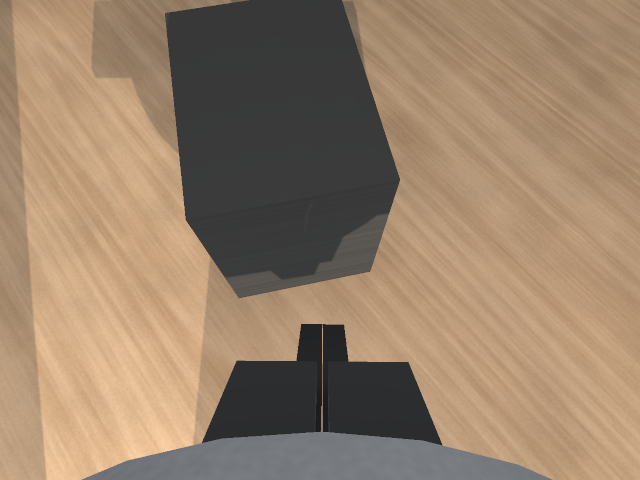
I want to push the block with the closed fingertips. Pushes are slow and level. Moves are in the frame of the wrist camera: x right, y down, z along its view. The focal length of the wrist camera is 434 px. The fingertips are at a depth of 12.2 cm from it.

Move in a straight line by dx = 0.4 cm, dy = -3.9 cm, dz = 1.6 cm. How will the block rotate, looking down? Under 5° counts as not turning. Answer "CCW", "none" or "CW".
CCW
